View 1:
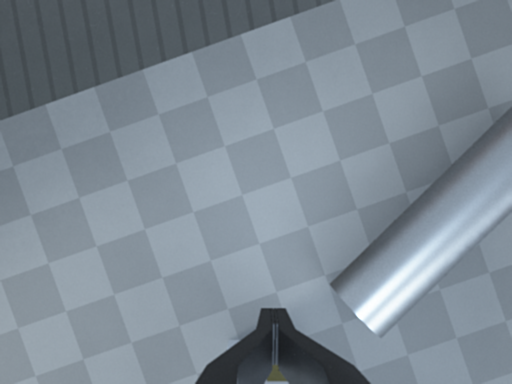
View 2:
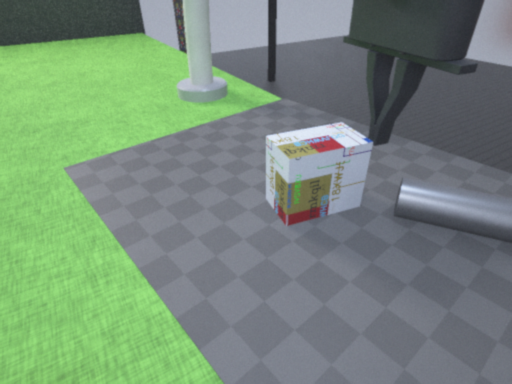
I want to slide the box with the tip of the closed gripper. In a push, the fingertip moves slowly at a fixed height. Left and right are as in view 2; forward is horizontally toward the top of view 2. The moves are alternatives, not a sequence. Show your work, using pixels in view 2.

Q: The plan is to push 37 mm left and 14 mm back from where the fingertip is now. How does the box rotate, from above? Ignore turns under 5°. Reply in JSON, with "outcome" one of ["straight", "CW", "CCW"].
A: Center of mass: [315, 172]
Path: [377, 142] to [341, 150]
The line of the push goes through the center of mass.
That leaves almost no lever to turn it.
Answer: {"outcome": "straight"}

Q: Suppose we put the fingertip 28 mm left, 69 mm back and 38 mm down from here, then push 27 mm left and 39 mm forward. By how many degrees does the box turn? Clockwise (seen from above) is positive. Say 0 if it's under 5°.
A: Center of mass: [315, 172]
Path: [360, 222] to [319, 195]
The line of the push goes through the center of mass.
That leaves almost no lever to turn it.
Answer: 0

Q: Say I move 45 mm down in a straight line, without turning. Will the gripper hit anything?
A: Path of the gripper's tip: [377, 142] to [368, 183]
Height above the table: 50 mm to 5 mm
Nothing is in the way.
Answer: No

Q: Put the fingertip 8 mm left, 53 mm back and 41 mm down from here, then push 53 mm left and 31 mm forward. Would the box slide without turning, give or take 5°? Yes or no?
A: Center of mass: [315, 172]
Path: [378, 213] to [311, 193]
The line of the push goes through the center of mass.
The fingertip meets that side 38° from head-on, so it slides along it, and the force ends up right of the center of mass.
That turns it counterclockwise.
Answer: No
